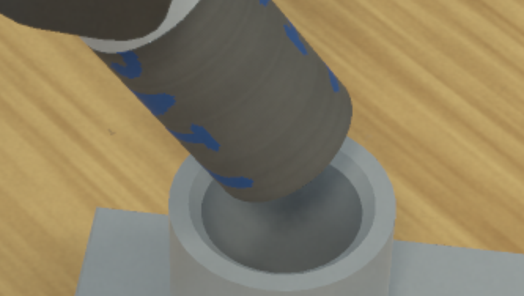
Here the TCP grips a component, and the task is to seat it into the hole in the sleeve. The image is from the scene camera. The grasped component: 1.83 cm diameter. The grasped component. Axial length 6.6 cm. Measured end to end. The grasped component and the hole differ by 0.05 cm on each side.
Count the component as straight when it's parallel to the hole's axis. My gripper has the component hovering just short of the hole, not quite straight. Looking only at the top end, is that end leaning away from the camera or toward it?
Toward the camera.
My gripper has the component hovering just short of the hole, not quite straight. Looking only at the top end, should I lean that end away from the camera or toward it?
Away from the camera.
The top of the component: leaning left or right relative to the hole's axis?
Left
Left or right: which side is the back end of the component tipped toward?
Left
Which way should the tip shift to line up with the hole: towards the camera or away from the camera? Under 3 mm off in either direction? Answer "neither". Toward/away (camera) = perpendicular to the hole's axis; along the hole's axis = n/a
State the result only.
neither
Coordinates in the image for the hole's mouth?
(282, 202)
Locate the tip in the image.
(285, 138)
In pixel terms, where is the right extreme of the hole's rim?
(363, 205)
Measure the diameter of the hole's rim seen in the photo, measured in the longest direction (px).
162
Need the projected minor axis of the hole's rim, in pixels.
121
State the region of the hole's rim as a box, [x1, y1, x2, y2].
[201, 143, 363, 264]
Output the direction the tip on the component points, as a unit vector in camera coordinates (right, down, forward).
[0.53, 0.57, 0.63]
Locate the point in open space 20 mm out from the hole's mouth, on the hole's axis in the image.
(286, 84)
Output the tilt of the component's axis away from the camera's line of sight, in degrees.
50.9
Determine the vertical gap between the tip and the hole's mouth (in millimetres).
11
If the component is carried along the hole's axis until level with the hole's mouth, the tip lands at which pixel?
(283, 200)
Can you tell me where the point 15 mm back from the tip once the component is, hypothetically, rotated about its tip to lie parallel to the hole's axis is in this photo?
(288, 45)
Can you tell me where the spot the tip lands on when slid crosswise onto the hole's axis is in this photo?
(284, 140)
